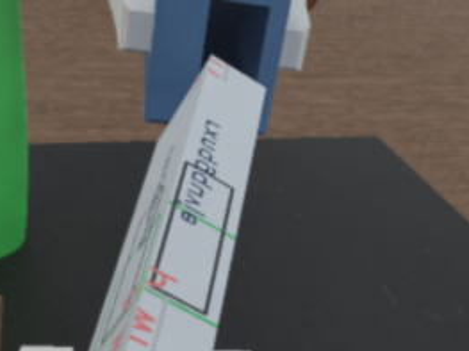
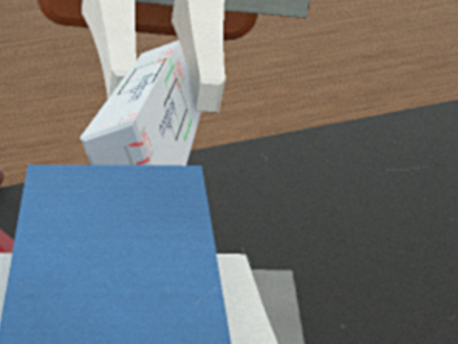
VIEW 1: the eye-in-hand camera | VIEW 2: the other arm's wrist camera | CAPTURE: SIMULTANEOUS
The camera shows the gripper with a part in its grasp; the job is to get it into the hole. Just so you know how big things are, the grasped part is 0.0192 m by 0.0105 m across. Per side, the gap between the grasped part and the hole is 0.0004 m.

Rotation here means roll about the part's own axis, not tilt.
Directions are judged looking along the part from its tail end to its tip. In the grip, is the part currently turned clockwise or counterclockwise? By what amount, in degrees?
25.9° clockwise

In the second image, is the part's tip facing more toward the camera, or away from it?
Toward

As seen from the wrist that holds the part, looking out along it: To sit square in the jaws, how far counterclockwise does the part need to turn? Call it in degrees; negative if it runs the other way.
+25.9

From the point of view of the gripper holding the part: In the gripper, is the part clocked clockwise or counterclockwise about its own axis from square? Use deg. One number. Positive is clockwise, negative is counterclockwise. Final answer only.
+25.9
